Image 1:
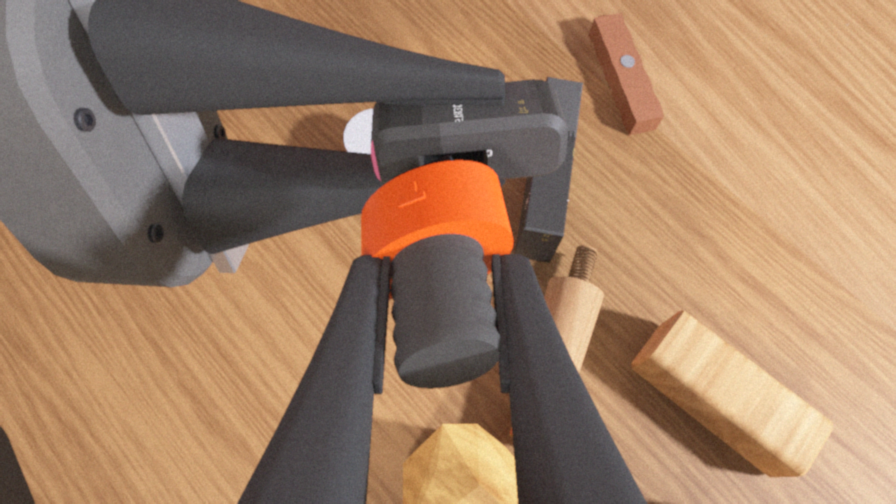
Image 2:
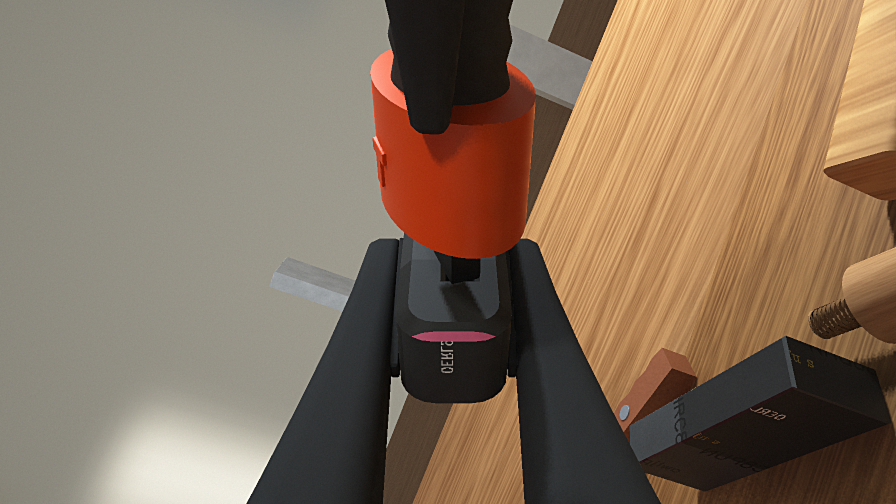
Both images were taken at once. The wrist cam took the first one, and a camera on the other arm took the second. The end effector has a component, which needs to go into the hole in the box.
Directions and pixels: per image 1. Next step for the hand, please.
Tilt the component's tail end 3 degrees left, pivoting on its tip. Twist it 19 degrees clockwise, as seen from its tail end. Shift the component 0.007 m right and 0.001 m away from the camera. Then guide it straight in.

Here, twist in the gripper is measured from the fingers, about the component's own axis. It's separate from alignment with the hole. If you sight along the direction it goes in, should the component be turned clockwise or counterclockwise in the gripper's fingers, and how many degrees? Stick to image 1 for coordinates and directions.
Clockwise, 24 degrees

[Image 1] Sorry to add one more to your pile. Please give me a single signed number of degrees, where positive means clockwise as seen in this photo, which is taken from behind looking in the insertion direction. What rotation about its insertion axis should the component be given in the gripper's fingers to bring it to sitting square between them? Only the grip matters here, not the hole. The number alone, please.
24
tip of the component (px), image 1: [425, 171]
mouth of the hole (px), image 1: [453, 163]
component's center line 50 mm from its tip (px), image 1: [448, 362]
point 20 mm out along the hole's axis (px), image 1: [459, 224]
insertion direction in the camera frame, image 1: [-0.06, -0.74, 0.67]
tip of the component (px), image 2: [450, 256]
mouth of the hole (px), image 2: [459, 250]
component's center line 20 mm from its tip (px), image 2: [449, 133]
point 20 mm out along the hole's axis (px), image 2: [460, 140]
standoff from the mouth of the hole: 0.004 m
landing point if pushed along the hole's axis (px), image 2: [450, 276]
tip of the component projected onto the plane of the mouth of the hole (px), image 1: [425, 160]
